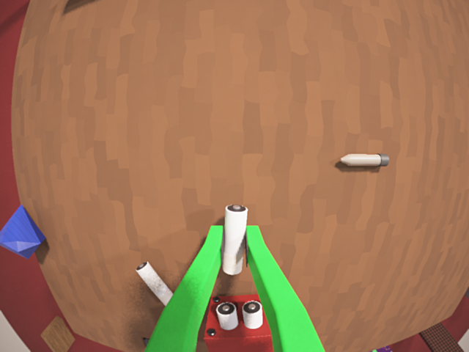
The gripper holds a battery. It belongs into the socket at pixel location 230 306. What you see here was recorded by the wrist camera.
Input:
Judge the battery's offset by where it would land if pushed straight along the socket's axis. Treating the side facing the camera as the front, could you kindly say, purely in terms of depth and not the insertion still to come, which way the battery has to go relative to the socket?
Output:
Toward the back

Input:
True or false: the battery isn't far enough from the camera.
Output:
True

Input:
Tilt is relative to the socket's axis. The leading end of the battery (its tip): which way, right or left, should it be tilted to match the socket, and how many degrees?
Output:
Right, 9°

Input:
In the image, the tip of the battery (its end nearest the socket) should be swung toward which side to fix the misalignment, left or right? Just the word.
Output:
right

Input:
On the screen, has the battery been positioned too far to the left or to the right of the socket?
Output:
It has been positioned too far to the right.
